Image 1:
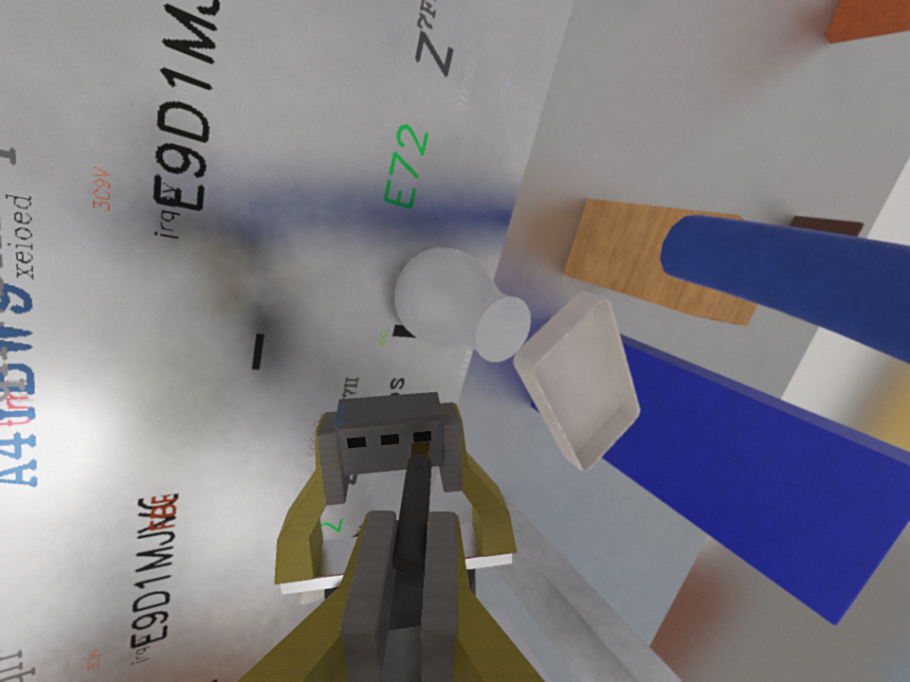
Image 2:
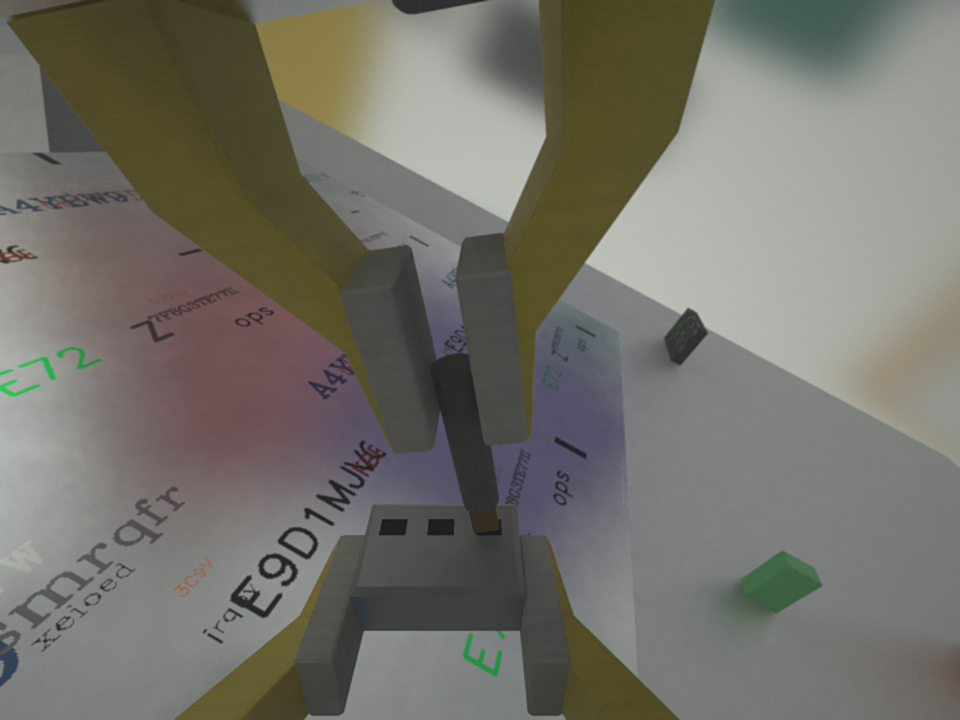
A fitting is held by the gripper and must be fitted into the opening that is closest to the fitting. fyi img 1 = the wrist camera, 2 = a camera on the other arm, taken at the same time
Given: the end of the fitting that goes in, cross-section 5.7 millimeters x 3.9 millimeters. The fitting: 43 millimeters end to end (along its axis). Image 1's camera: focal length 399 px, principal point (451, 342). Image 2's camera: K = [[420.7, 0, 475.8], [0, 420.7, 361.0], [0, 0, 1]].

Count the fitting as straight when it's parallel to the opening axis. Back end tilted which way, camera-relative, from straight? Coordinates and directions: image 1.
Toward the camera.

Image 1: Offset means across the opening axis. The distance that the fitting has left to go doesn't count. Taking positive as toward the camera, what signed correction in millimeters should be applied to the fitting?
+2 mm

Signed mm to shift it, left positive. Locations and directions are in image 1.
-1 mm

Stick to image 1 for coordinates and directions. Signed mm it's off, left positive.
1 mm

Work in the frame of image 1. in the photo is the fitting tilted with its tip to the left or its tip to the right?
right

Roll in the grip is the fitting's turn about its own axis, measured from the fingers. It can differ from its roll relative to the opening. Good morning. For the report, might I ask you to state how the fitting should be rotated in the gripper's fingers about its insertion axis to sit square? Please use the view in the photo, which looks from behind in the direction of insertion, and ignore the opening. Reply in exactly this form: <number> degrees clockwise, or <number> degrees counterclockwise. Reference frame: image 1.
4 degrees clockwise

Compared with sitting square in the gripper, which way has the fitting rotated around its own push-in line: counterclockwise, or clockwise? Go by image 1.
It has rotated counterclockwise, by 4 degrees.
